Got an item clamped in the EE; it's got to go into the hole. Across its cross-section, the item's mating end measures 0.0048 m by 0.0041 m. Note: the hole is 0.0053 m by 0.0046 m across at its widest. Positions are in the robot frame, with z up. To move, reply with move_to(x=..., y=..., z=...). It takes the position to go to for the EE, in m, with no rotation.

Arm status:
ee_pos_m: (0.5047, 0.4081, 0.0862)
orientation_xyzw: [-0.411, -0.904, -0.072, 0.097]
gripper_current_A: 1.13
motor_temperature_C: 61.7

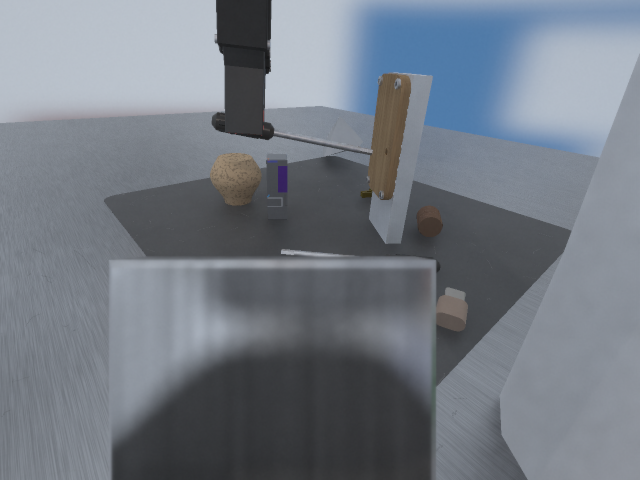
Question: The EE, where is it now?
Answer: (0.5047, 0.4081, 0.0862)
